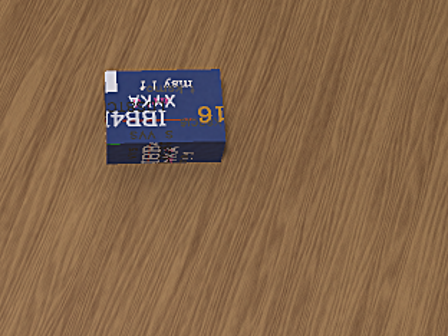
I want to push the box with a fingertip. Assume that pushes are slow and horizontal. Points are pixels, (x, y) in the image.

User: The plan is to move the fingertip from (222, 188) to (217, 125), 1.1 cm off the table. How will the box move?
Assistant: It slides, and turns counterclockwise by about 40° (seen from above).

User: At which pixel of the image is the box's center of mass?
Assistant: (163, 116)
